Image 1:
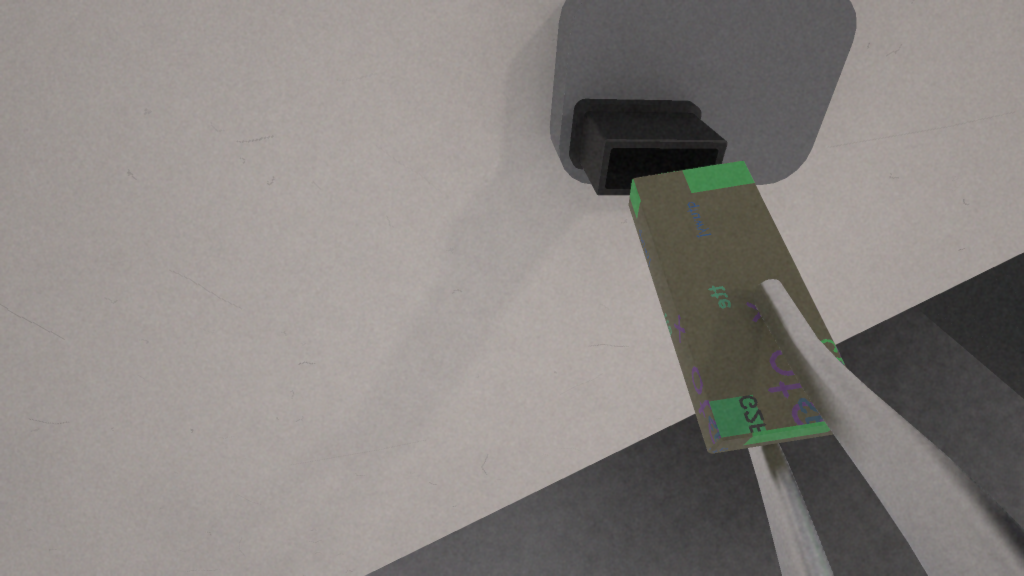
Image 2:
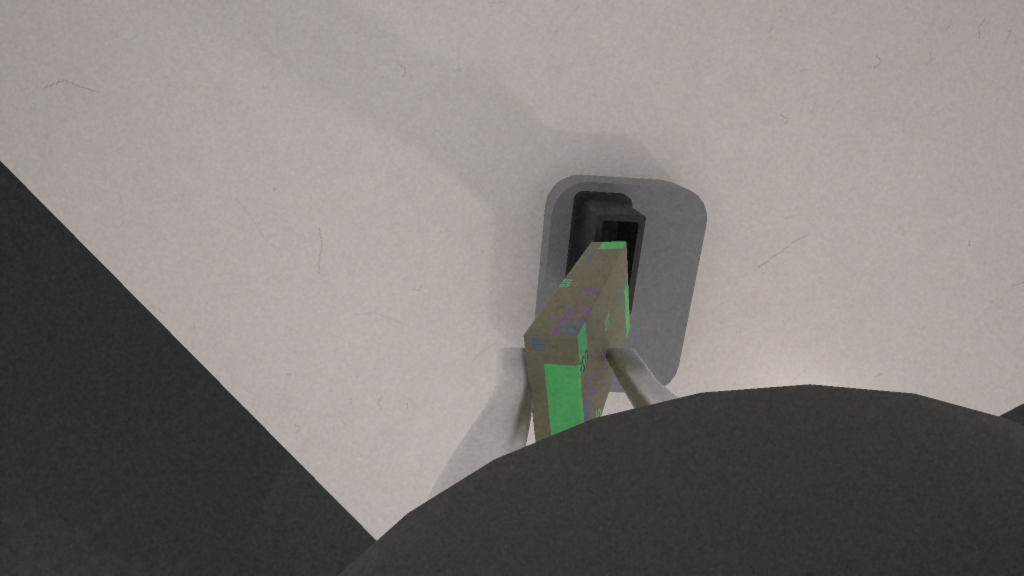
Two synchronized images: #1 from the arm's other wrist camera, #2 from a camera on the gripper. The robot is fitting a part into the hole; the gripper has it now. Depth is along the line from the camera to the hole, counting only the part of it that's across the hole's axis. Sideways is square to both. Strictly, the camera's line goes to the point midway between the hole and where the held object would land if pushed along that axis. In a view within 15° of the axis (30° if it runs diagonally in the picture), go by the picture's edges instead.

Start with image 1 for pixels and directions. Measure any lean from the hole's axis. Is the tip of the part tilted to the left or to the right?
The tip is tilted to the right.

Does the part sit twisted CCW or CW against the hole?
It sits twisted 10° CCW.

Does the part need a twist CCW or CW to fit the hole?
It needs a 10° twist CW.

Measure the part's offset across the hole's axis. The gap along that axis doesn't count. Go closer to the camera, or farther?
Closer.

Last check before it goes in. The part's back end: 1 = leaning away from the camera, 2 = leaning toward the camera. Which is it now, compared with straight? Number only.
1

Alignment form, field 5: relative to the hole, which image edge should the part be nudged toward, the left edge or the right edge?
Left edge

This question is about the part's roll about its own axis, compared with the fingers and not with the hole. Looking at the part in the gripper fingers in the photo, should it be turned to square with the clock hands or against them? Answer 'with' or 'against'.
with

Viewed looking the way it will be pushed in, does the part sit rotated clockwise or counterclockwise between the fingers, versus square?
counterclockwise

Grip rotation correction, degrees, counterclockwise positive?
-8°
